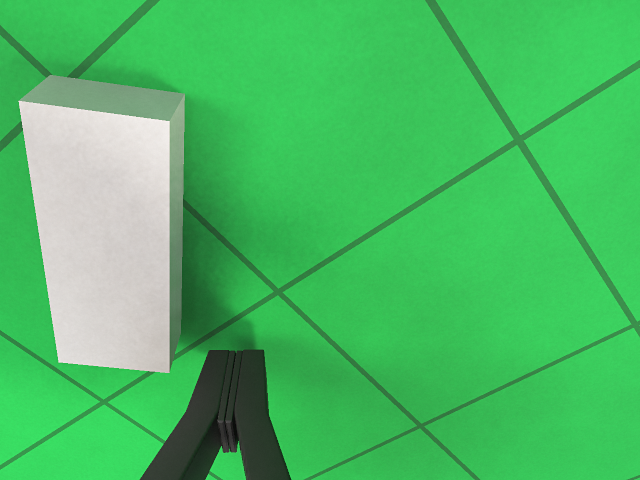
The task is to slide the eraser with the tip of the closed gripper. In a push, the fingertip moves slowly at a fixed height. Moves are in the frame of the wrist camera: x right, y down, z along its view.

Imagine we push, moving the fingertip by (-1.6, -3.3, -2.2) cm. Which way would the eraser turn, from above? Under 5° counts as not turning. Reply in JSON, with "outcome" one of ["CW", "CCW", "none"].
{"outcome": "none"}

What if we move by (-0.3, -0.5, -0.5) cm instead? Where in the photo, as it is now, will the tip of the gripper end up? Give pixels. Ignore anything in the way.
(223, 348)
